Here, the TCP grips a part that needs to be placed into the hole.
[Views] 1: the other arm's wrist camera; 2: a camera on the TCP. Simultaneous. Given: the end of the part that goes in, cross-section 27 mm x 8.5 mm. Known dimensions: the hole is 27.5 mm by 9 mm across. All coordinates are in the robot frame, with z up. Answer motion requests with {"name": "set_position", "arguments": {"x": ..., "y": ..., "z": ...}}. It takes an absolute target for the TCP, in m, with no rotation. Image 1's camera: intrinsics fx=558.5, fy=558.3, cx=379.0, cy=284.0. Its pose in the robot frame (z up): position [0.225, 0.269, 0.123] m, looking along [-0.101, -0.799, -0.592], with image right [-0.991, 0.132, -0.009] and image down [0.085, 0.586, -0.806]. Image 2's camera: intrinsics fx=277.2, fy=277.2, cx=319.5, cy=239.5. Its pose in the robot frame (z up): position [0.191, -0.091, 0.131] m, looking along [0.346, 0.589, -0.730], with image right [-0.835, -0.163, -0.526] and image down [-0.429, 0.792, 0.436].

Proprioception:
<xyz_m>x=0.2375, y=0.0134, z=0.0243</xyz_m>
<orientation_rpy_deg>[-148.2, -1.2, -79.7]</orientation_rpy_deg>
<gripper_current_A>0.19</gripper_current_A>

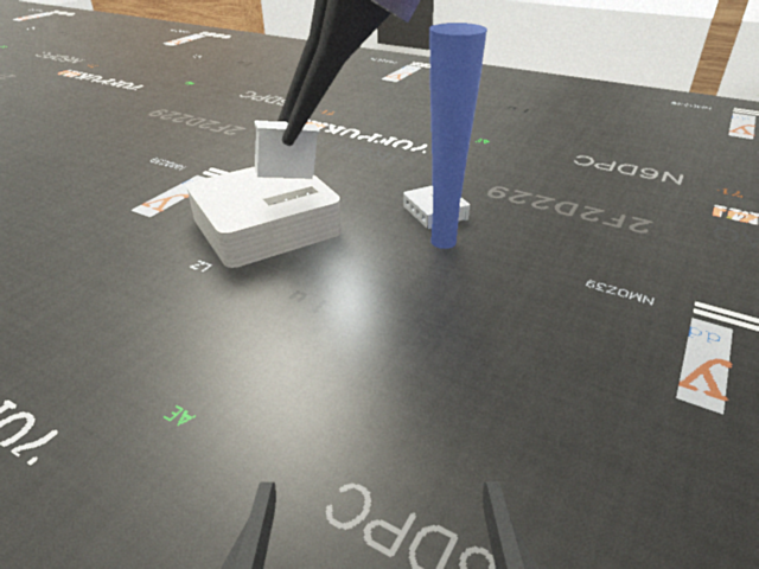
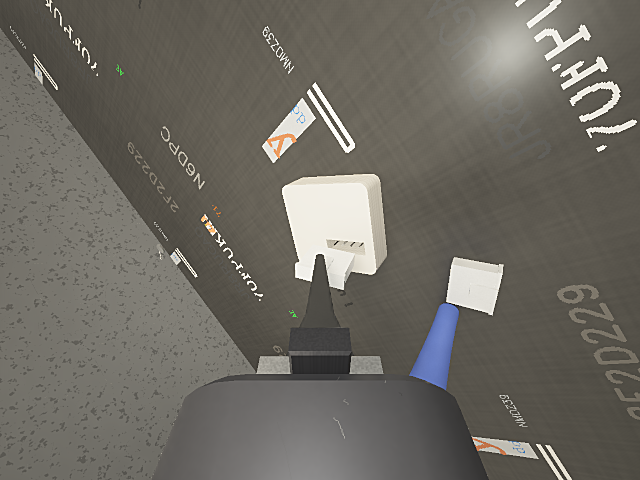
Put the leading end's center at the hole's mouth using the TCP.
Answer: {"name": "set_position", "arguments": {"x": 0.2352, "y": 0.0128, "z": 0.0130}}
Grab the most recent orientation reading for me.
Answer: [-148.2, -1.2, -79.7]
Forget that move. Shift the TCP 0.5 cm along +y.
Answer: {"name": "set_position", "arguments": {"x": 0.2375, "y": 0.0184, "z": 0.0243}}
